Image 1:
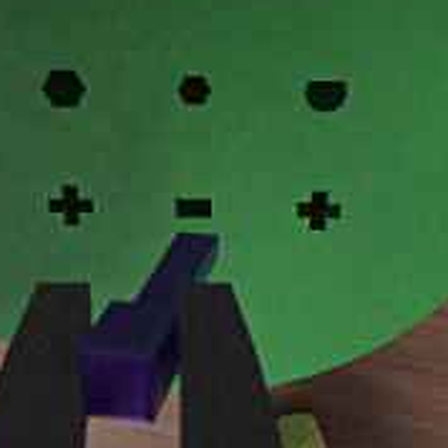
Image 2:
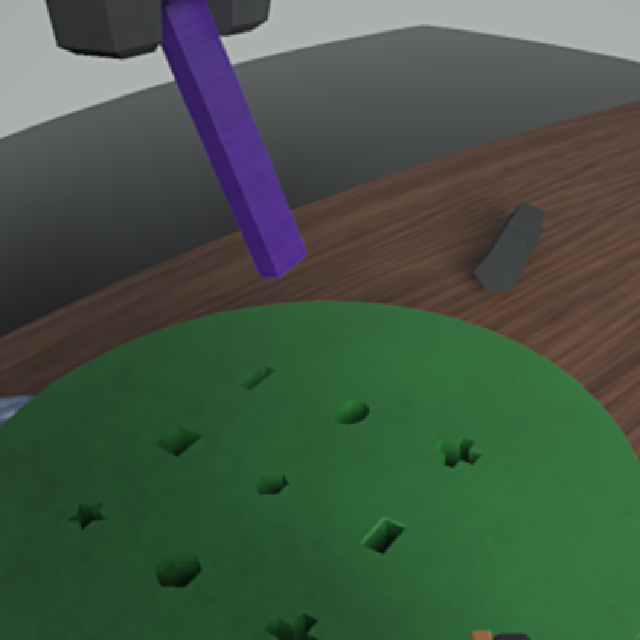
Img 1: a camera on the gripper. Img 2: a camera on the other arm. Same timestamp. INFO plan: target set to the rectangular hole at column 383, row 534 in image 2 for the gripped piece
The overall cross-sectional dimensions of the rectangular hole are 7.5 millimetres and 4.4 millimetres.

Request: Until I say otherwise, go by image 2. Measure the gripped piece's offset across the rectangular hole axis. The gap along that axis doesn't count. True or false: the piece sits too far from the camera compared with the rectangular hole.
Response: True
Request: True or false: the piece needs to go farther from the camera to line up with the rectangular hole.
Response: False
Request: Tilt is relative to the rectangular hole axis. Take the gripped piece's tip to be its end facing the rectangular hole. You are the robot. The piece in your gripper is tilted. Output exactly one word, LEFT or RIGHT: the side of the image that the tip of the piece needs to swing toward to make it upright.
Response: LEFT
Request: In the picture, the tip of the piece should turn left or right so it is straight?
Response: left
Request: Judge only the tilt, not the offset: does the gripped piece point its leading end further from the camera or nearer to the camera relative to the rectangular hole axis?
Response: Nearer
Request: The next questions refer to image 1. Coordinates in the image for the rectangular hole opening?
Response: (194, 208)
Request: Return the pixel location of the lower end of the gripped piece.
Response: (198, 244)
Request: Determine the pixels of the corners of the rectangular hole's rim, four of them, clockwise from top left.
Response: (176, 198), (211, 199), (211, 217), (177, 216)
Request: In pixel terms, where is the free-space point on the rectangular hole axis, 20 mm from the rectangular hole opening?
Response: (189, 253)
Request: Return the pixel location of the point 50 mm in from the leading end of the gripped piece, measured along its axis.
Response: (139, 346)
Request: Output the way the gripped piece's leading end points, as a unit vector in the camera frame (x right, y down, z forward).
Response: [0.19, -0.35, 0.92]
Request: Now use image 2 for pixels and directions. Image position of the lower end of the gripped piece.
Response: (284, 265)
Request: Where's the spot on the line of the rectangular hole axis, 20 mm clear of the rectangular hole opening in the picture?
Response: (378, 451)
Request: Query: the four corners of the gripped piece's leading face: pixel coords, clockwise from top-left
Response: (260, 277), (288, 254), (307, 254), (279, 278)
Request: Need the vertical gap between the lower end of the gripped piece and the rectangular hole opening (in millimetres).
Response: 49 mm
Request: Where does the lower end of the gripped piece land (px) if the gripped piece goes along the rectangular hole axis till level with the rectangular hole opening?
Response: (315, 490)
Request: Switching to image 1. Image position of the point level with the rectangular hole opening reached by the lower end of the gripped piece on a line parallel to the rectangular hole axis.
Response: (208, 130)
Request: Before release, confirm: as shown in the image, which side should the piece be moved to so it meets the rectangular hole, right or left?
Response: Left
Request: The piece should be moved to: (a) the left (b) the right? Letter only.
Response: a
